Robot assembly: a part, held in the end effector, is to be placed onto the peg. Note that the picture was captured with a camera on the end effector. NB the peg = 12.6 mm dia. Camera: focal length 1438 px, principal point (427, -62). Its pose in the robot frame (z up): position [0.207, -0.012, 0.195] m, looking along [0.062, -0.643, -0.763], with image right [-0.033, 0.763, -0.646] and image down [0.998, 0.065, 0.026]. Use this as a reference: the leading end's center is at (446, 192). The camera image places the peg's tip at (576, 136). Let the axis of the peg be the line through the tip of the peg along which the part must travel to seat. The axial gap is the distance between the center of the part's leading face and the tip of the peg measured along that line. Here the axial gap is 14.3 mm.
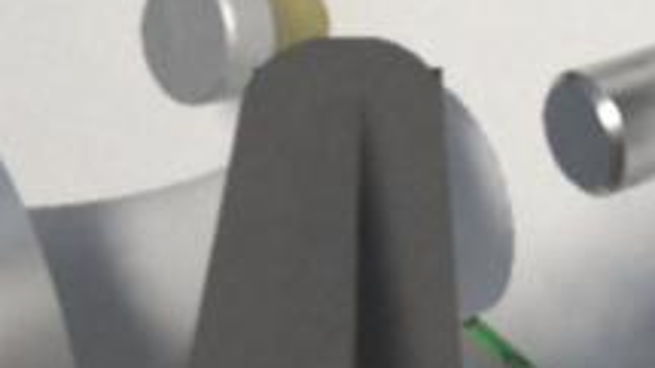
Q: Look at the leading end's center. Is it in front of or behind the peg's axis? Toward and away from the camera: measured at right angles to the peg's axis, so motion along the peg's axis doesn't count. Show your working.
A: Leading end at (446, 192), peg at (576, 136)
Gap along the axis ≈ 14.3 mm
Pushed straight on, it lands at (571, 150)
Its miss has a component of 9.1 px away from the viewer
Scale that way ≈ 5.71 px/mm
Offset = 9.1 / 5.71 = 1.6 mm
Answer: Behind
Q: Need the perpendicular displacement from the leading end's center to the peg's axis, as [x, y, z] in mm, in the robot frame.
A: [-1.6, 0.9, 0.6]
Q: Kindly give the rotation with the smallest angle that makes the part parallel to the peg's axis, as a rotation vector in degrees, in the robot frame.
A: [0, 0, 0]
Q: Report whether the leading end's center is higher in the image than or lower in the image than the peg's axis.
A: Lower
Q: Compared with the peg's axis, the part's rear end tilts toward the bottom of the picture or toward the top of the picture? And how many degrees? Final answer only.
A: 0°
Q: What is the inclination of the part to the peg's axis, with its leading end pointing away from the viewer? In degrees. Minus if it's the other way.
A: 0
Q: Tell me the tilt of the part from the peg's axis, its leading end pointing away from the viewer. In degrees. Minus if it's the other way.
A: 0
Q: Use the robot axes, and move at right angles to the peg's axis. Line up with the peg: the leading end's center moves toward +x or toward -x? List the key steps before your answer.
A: Move toward the bottom of the picture ≈ -1.1 mm, along [0.91, 0.40, -0.05]
Move away from the viewer ≈ -1.6 mm, along [0.36, -0.86, -0.36]
x: -1.1 × 0.91 + -1.6 × 0.36 = -1.6 mm
Answer: -x
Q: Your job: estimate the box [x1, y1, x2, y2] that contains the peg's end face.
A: [542, 82, 611, 190]
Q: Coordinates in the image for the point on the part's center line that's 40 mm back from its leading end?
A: (12, 337)
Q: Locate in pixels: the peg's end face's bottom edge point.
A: (594, 190)
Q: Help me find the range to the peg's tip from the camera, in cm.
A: 13.9 cm
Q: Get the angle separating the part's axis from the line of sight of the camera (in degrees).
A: 62°
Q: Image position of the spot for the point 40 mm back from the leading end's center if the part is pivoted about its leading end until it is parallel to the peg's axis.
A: (12, 337)
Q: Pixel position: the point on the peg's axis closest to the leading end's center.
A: (450, 178)
